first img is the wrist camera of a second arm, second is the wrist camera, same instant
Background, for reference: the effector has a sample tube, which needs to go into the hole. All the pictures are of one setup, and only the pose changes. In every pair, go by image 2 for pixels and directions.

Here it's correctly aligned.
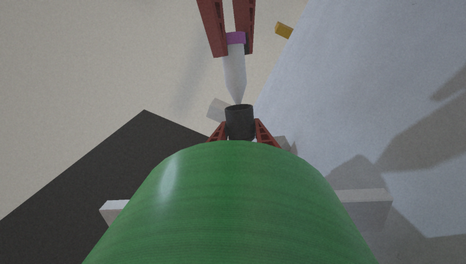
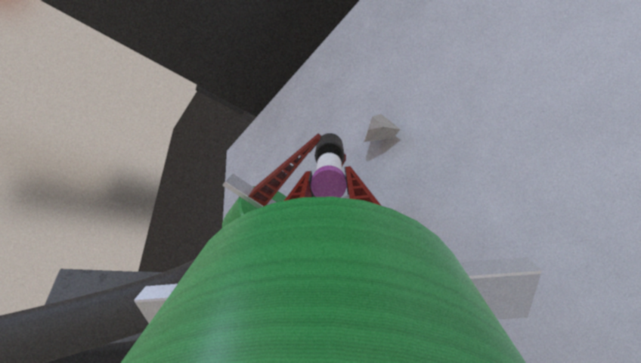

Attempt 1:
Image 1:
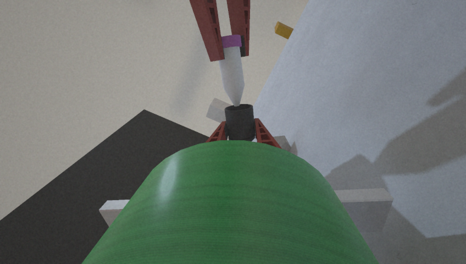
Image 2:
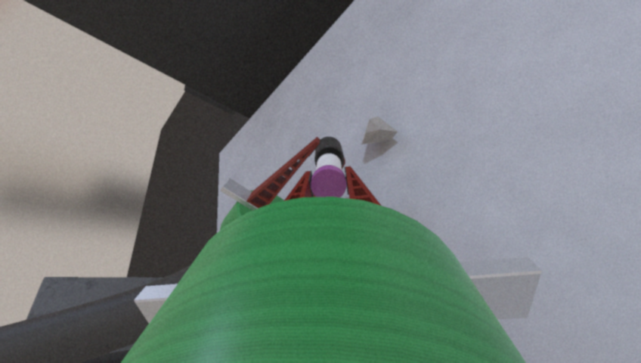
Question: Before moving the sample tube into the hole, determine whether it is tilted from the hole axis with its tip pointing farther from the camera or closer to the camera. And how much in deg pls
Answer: farther, 2°
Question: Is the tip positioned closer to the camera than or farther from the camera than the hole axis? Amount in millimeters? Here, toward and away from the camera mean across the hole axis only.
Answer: closer, 1.8 mm
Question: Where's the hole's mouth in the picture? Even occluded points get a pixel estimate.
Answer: (329, 160)
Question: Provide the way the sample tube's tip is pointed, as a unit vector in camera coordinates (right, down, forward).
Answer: [0.03, -0.39, 0.92]
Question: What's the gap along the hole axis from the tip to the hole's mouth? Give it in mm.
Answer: 1.1 mm

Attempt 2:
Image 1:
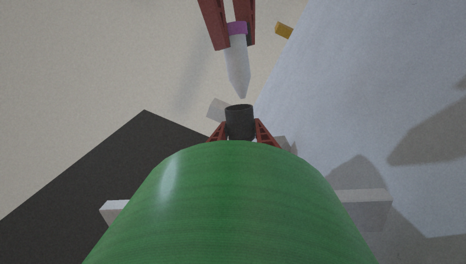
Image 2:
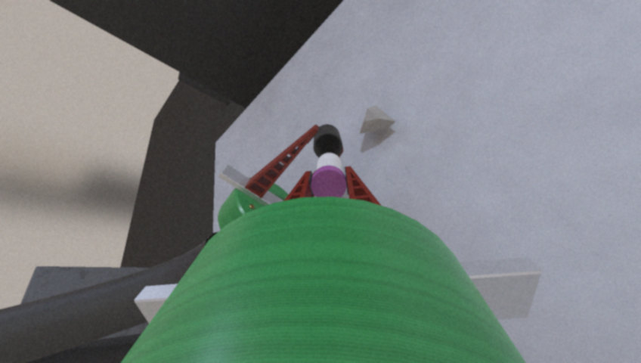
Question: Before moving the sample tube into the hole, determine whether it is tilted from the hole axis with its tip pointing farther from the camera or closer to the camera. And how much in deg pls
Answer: farther, 2°
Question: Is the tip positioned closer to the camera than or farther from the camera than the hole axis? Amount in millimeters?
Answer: farther, 6.0 mm
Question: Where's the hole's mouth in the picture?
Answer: (327, 147)
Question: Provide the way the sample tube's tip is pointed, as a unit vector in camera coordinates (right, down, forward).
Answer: [0.04, -0.41, 0.91]
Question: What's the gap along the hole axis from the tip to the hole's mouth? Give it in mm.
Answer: 7.9 mm

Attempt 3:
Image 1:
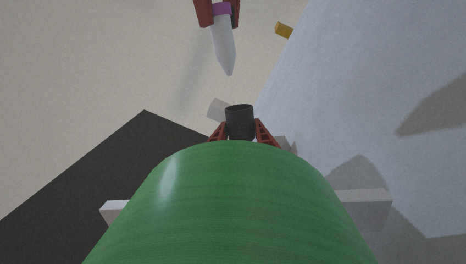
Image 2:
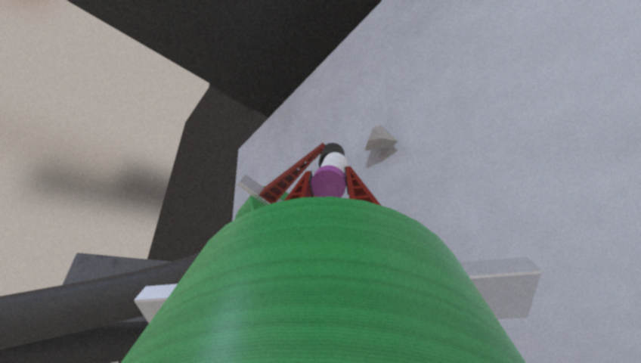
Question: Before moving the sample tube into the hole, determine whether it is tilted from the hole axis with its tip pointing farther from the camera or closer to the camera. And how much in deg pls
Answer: closer, 1°
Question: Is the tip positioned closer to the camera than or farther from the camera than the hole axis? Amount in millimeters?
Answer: closer, 17.1 mm
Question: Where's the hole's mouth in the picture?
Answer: (331, 164)
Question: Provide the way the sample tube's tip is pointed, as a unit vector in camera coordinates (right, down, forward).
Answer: [0.18, -0.42, 0.89]
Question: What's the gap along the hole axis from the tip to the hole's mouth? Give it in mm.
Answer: 25.5 mm

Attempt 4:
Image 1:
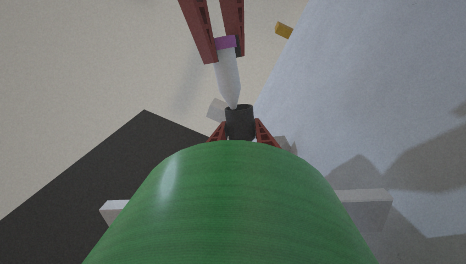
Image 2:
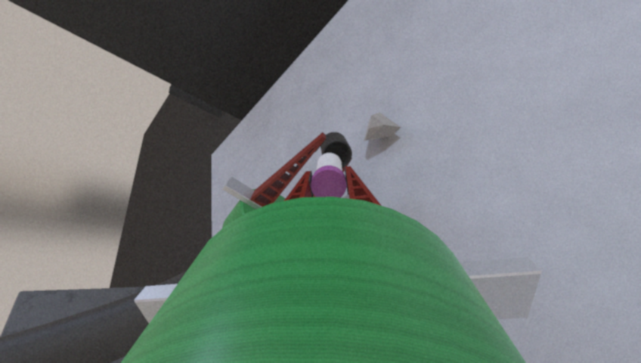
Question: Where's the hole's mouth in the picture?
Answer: (337, 154)
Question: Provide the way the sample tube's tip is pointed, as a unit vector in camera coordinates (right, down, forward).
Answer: [0.04, -0.41, 0.91]
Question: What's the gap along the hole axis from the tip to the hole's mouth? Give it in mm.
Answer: 0.4 mm
